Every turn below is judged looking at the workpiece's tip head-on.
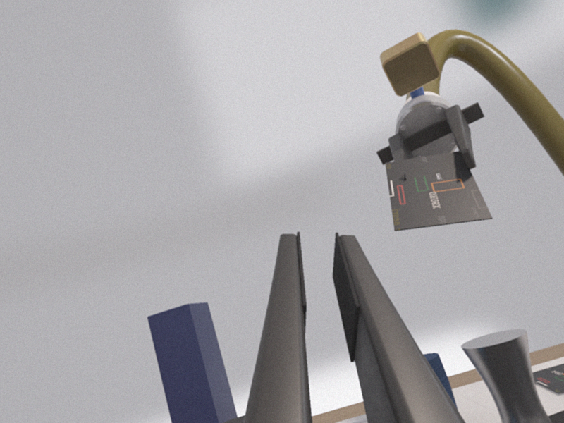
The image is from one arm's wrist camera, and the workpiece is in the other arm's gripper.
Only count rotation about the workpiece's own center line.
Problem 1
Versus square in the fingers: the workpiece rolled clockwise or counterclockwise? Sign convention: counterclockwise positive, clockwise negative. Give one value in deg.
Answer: -19
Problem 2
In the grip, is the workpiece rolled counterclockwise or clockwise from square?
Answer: clockwise
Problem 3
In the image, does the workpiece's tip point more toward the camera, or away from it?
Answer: toward
